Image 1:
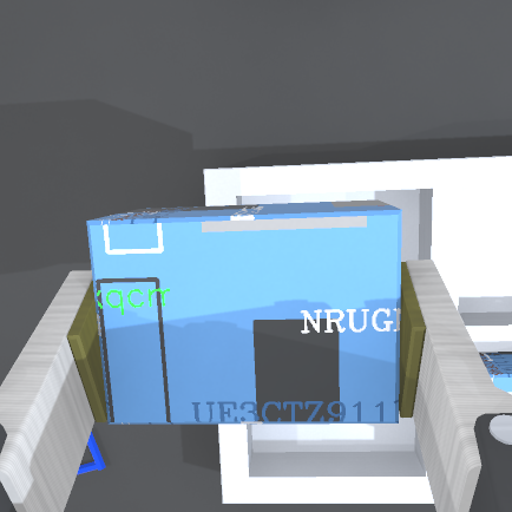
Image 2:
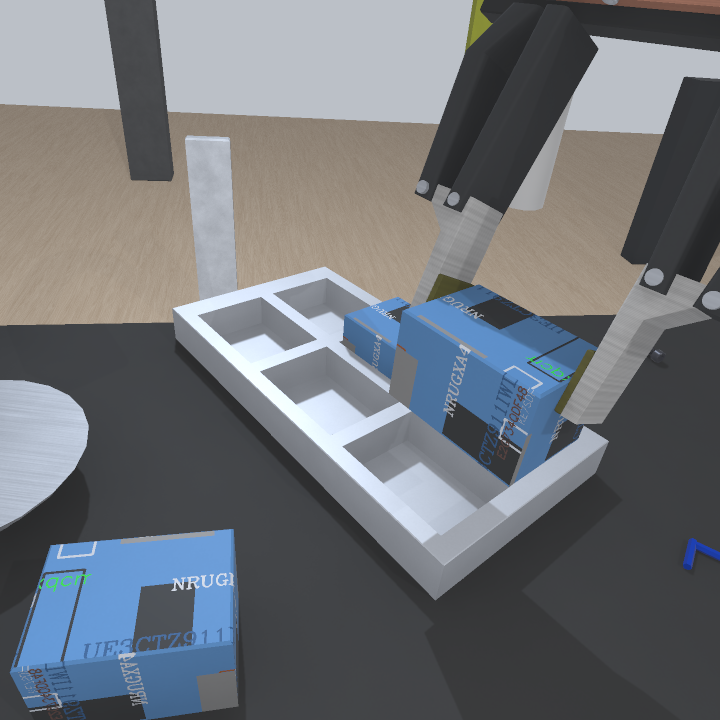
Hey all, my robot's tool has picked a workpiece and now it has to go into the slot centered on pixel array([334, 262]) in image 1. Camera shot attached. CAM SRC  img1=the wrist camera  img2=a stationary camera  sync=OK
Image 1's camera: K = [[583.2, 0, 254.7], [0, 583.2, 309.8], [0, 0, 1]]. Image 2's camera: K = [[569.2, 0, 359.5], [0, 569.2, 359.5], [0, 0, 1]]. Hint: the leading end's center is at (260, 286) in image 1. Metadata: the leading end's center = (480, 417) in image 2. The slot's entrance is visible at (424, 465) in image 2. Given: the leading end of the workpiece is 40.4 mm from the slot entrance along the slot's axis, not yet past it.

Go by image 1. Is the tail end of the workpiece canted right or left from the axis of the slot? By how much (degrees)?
1° left

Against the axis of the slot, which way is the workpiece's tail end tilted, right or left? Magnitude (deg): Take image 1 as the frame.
1° left

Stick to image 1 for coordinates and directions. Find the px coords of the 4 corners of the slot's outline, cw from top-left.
(236, 196), (432, 188), (429, 327), (242, 331)

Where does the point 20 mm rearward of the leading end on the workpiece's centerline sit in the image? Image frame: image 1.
(252, 305)

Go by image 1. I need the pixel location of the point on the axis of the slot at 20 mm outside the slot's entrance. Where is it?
(338, 272)

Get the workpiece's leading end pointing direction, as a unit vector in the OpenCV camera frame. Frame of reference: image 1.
[0.09, -0.23, 0.97]

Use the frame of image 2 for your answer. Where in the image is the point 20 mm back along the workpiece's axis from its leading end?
(493, 372)

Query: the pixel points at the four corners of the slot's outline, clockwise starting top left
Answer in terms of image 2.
(342, 446), (412, 410), (511, 485), (440, 535)

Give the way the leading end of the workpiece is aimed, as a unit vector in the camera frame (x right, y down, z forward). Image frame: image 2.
[-0.10, 0.82, 0.56]

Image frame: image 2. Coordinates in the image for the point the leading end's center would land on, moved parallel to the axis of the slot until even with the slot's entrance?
(460, 495)

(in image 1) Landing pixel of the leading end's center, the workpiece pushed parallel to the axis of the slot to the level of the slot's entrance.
(267, 263)

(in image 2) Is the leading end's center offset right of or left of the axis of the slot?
Right

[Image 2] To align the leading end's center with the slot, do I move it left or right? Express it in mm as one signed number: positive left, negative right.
16.7
